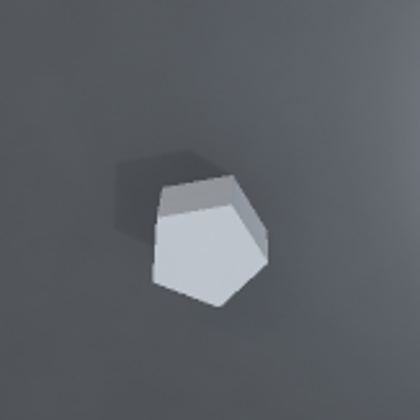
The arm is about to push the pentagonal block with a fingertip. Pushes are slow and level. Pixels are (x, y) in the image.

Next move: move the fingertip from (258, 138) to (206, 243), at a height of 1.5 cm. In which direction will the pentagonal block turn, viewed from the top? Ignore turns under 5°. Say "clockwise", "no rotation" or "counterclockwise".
no rotation

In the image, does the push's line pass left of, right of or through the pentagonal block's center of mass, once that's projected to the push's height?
Through it

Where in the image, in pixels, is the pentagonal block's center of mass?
(207, 239)

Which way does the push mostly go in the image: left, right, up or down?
down
